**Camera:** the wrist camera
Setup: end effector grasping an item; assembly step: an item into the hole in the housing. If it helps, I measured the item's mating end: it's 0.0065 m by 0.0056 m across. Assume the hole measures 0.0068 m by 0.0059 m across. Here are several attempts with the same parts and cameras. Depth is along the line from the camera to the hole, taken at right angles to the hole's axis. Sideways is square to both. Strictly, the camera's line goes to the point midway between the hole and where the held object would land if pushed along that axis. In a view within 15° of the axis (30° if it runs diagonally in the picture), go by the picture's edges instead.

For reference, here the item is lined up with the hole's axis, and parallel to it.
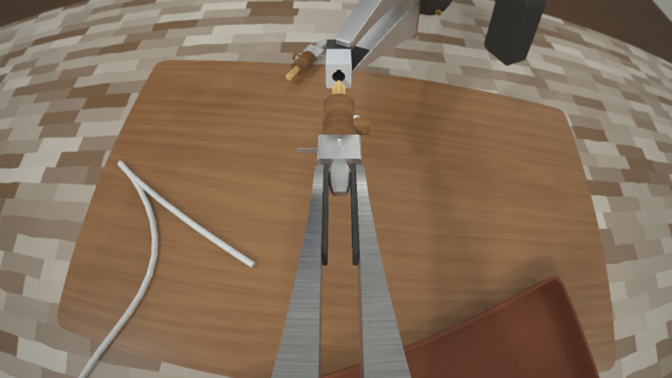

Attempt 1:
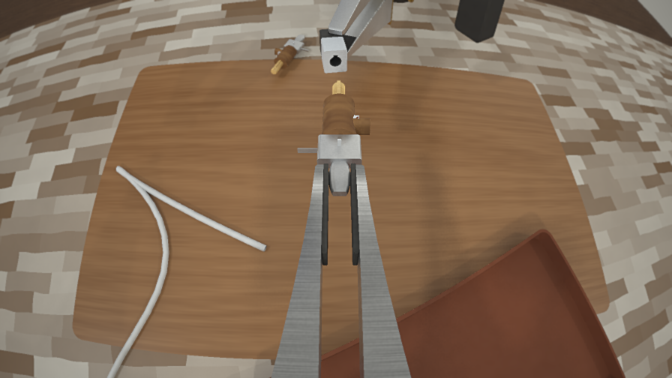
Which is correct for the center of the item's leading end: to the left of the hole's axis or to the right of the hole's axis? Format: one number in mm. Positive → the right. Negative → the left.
-1.3
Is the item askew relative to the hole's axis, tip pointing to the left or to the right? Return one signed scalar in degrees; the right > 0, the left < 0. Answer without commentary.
7
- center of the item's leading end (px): (338, 86)
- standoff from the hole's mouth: 27.6 mm

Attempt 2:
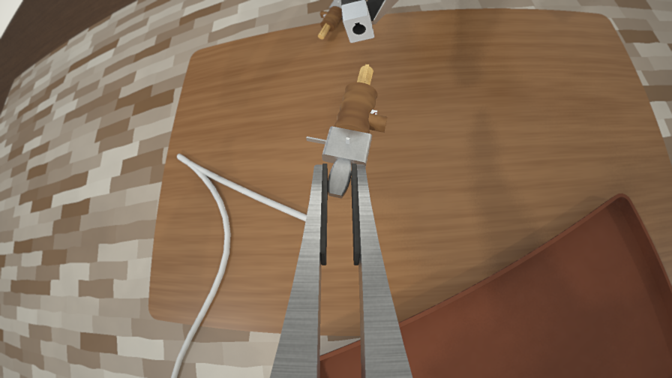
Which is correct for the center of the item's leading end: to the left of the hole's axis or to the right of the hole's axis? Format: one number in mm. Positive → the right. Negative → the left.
0.6
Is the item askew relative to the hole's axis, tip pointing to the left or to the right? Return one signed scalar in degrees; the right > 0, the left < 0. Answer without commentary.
16
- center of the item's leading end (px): (366, 69)
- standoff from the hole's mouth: 24.3 mm

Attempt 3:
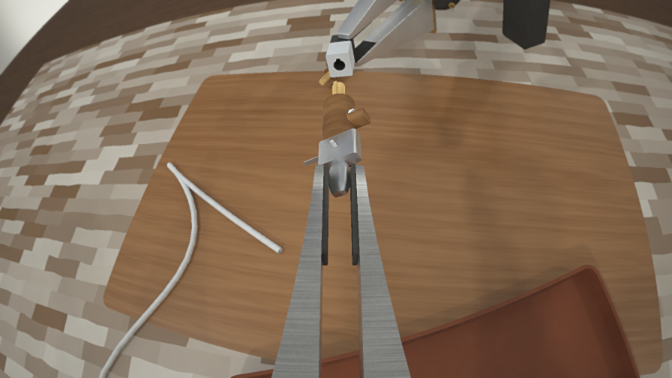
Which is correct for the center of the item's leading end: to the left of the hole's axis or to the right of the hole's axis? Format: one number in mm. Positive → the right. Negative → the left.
1.9
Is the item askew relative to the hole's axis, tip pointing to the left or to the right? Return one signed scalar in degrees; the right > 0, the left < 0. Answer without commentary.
-7
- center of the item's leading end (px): (338, 86)
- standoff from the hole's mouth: 25.5 mm

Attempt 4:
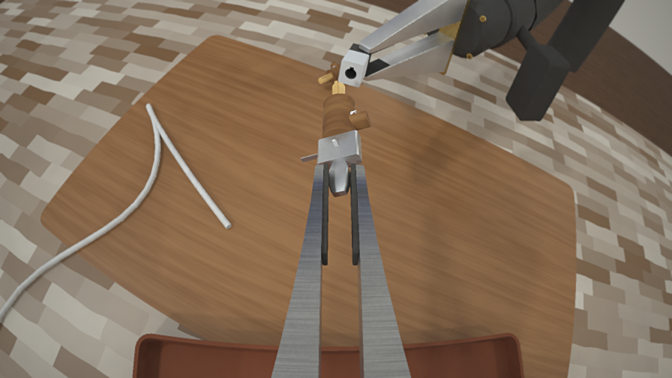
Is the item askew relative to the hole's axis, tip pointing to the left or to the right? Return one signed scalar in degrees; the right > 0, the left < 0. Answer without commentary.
-17
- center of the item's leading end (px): (338, 86)
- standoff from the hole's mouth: 26.7 mm

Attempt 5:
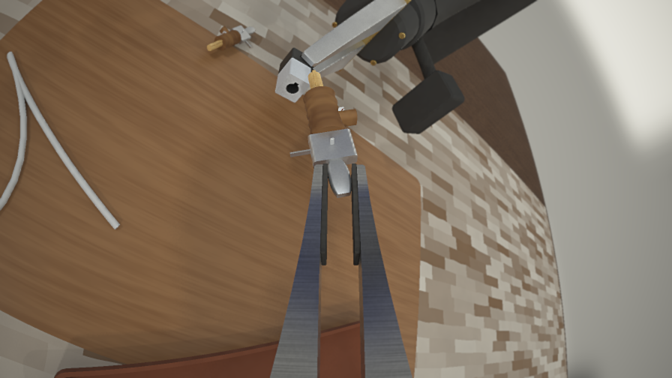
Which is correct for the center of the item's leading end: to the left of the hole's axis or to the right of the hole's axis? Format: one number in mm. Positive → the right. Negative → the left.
9.5
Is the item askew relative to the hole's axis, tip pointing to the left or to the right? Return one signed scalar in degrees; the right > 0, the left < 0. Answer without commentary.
-11
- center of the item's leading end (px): (313, 75)
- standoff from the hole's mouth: 8.6 mm
